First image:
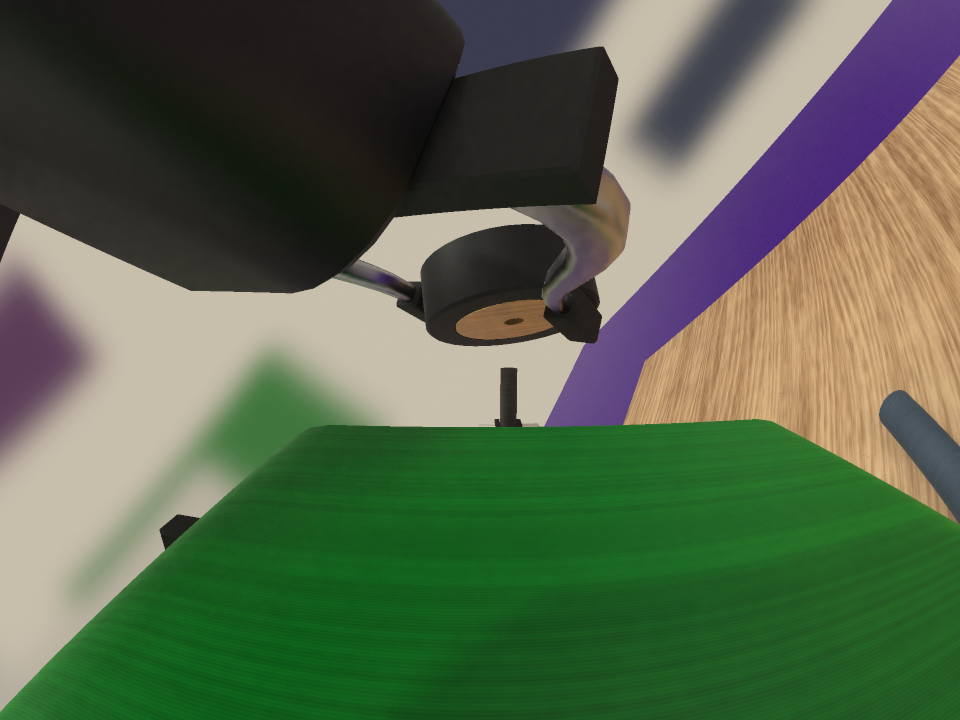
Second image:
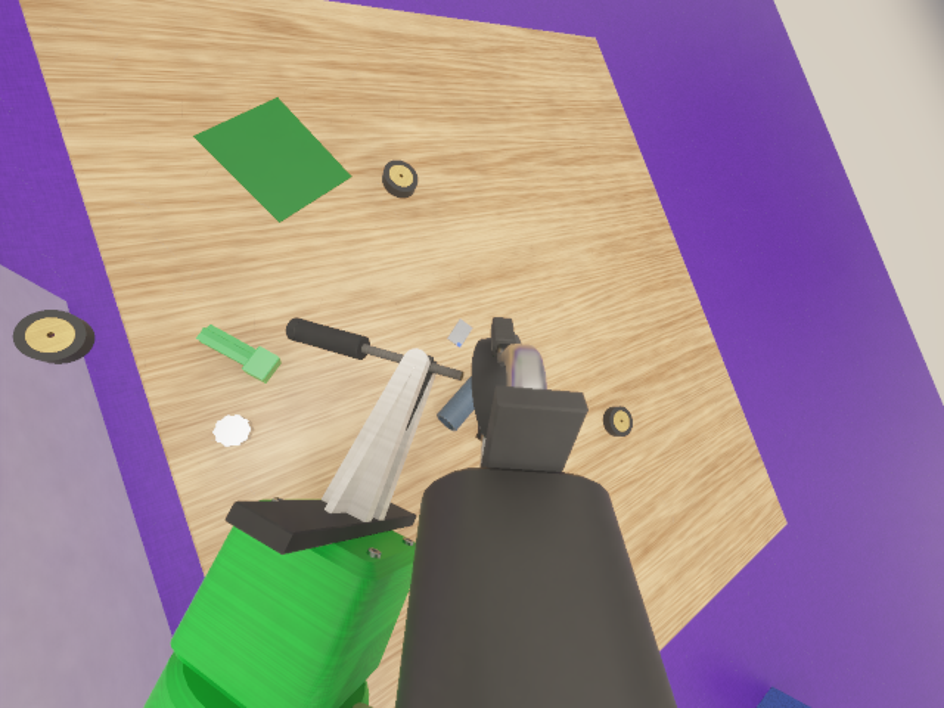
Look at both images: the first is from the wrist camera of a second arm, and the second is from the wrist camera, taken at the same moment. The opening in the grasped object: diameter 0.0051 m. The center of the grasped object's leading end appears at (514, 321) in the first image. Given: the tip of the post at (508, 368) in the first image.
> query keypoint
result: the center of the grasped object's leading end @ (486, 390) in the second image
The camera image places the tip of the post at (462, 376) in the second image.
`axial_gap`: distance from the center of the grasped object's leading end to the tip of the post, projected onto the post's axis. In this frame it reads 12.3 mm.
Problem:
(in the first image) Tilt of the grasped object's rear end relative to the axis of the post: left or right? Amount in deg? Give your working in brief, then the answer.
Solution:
Leading end at (514, 321)
10 mm back along its center line: (508, 285)
If it were straight, that would be at (514, 282)
The difference has a component of 6.1 px left
At about 3.89 px/mm, that's 6.1 / 3.89 = 1.6 mm
Its rear end leans asin(1.6 / 10) = 9° that way, so its leading end points right
=> 9° left
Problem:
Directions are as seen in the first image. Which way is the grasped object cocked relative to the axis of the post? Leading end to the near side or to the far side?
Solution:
near side
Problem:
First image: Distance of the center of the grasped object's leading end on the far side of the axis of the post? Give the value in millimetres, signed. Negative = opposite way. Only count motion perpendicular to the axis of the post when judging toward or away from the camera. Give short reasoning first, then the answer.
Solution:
The first image: leading end at (514, 321), post at (508, 368)
The second image: leading end at (486, 390), post at (462, 376)
Let g be the gap along the axis, d the offset away from the first image's camera, and s the offset to the right in the first image
s ≈ 1.3 mm
In the first image it looks 11.9 mm out along the axis: 0.99 g + 0.12 d = 11.9
In the second image it looks 3.0 mm across the axis (down is positive): -0.95 d + 0.3 s = 3.0
Solving: g = 12.4 mm, d = -2.7 mm
=> -2.7
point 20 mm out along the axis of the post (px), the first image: (509, 291)
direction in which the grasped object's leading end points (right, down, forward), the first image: [0.14, 0.96, -0.23]
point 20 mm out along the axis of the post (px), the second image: (505, 388)
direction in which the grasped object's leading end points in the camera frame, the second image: [-0.95, 0.11, 0.29]
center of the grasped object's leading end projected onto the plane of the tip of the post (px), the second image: (460, 382)
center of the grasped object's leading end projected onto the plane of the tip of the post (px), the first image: (513, 369)
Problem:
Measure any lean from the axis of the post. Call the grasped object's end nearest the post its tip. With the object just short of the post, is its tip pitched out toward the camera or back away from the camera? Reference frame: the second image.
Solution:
Back away from the camera
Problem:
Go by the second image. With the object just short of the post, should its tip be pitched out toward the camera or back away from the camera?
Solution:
Out toward the camera
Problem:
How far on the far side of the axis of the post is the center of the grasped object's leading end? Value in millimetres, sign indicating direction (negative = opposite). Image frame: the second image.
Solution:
0.5
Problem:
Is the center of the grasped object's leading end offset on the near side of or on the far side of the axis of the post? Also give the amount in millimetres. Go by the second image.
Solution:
0.5 mm to the far side
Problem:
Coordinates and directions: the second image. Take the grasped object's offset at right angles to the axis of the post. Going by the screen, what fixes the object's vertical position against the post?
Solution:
Bring it higher
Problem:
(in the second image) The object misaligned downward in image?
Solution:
Yes
